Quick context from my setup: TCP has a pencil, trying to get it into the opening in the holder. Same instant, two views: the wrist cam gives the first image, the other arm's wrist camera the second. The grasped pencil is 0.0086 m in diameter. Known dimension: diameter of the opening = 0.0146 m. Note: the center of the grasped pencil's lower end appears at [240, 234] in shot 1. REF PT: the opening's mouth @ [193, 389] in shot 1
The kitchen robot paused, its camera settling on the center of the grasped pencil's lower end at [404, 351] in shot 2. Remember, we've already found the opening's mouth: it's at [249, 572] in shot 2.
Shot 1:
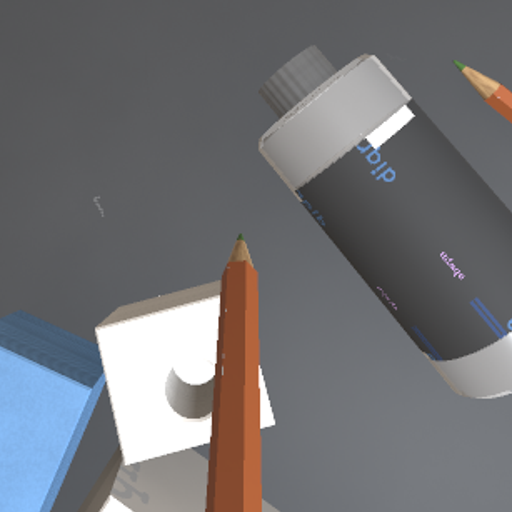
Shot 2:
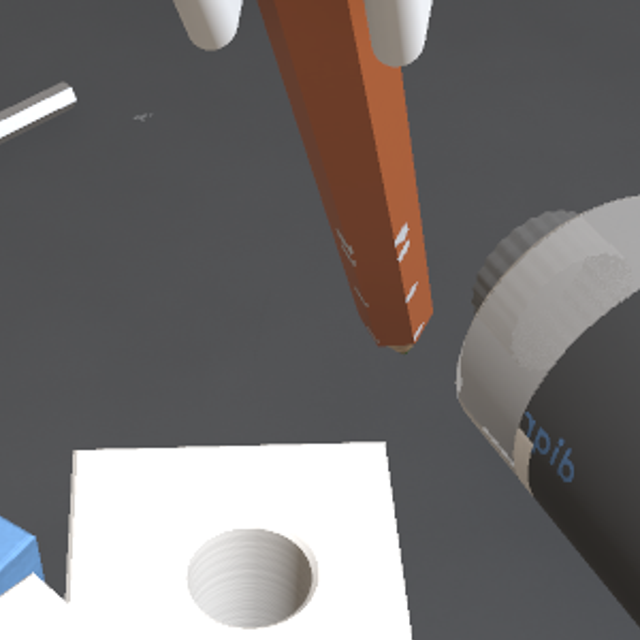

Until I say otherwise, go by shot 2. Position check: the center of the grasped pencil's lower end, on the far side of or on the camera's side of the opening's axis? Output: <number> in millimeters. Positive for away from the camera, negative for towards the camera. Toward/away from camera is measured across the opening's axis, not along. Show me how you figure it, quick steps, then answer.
Shot 2: leading end at [404, 351], opening at [249, 572]
Shot 1: leading end at [240, 234], opening at [193, 389]
Let g be the gap along the axis, d the offset away from shot 2's camera, and s the offset to the right in shot 2
s ≈ 16.6 mm
In shot 2 it looks 28.8 mm out along the axis: 0.62 g + 0.79 d - 0.07 s = 28.8
In shot 1 it looks -37.7 mm out along the axis: 0.24 g - 0.95 d - 0.19 s = -37.7
Solving: g = 1.5 mm, d = 36.7 mm
Answer: +36.7

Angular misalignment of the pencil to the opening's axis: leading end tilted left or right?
Right

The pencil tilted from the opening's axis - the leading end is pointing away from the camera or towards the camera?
Away
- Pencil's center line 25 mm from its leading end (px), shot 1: [238, 298]
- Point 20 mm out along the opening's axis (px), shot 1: [191, 412]
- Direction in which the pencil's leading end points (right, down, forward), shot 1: [0.08, -0.40, 0.91]
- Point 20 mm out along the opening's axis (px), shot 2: [250, 452]
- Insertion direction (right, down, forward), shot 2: [0.00, 0.58, 0.81]
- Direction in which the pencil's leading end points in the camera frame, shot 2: [0.19, 0.06, 0.98]
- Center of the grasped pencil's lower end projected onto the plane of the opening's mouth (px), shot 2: [403, 362]
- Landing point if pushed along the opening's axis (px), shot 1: [240, 234]
